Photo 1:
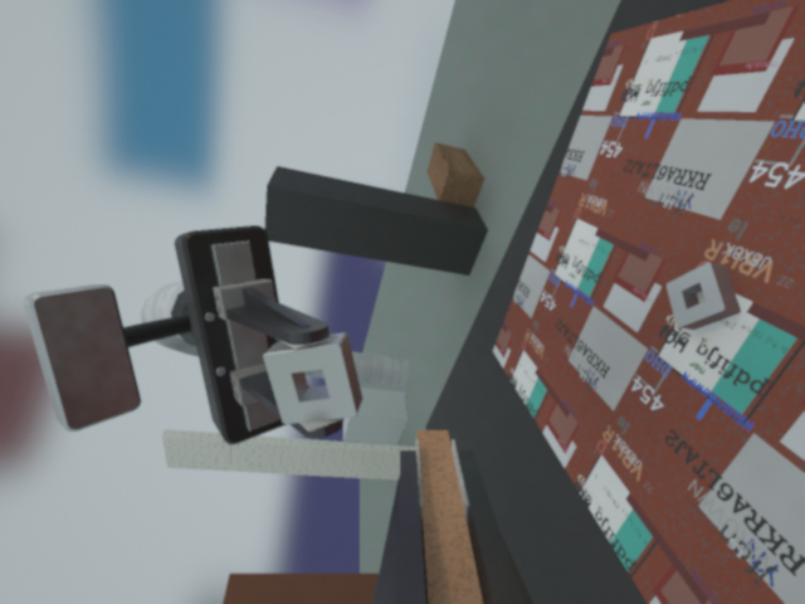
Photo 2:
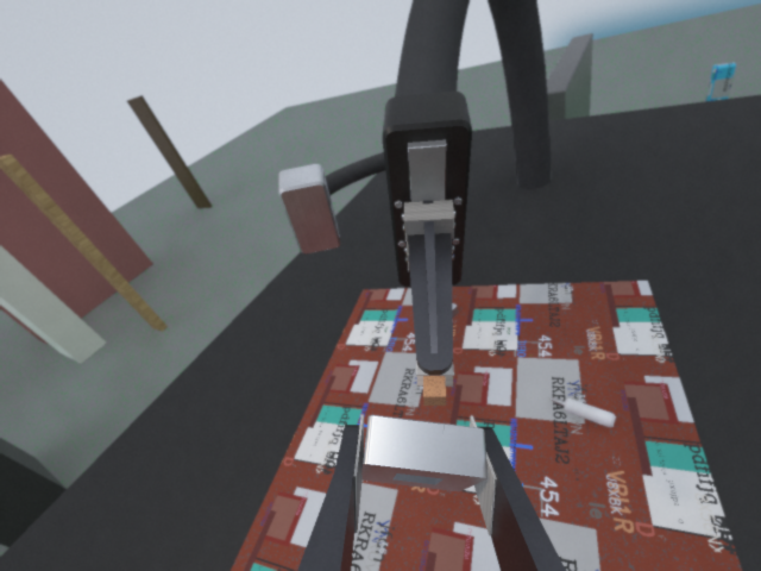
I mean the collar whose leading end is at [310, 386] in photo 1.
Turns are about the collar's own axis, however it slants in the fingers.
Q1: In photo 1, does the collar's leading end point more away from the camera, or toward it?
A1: toward
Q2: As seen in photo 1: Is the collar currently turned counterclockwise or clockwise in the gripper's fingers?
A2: counterclockwise
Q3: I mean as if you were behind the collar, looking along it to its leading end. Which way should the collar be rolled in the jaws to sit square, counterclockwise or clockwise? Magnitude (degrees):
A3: counterclockwise, 4 degrees
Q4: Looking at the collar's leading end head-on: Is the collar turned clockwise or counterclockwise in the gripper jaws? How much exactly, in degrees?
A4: counterclockwise, 4 degrees
